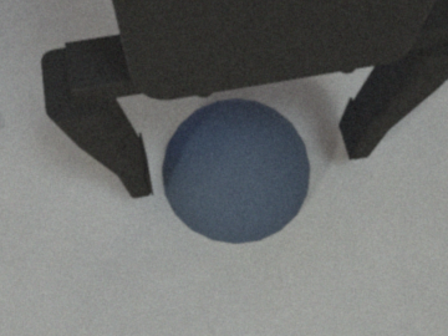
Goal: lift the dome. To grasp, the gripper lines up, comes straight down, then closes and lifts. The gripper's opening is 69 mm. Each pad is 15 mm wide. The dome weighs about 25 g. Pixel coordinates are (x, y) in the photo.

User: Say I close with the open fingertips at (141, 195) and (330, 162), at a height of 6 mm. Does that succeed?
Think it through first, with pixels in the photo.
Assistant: Way in: clear.
The fingers overlap it by 22 mm from their tips.
Width at the pads: 52 mm
Once gripped, the pads press on it about 15° from head-on.
Weight: about 25 g
Center of mass: (236, 161), 4 mm horizontally from the middle of where it's gripped
The pads can hold that.
Answer: Yes
